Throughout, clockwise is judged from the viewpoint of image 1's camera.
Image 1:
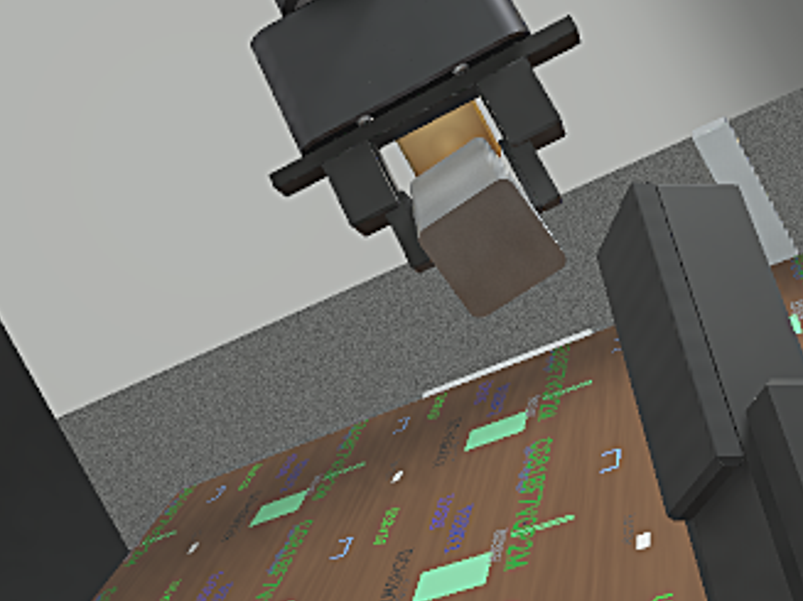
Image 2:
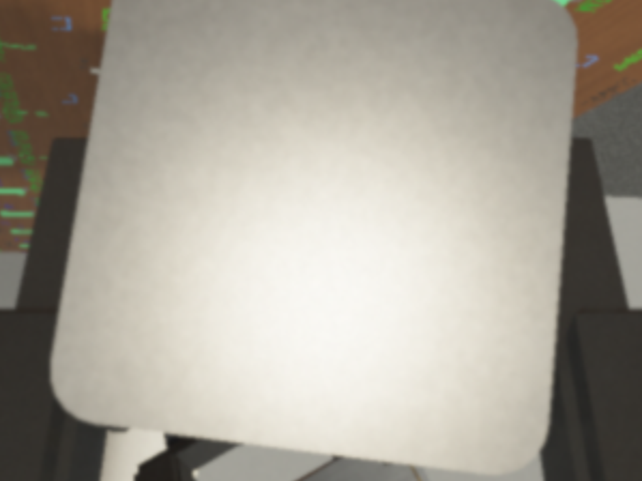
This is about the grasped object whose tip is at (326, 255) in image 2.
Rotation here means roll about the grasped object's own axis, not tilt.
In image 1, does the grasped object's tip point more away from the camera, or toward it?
Toward
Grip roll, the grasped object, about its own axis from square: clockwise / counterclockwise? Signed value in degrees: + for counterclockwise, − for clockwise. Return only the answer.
7
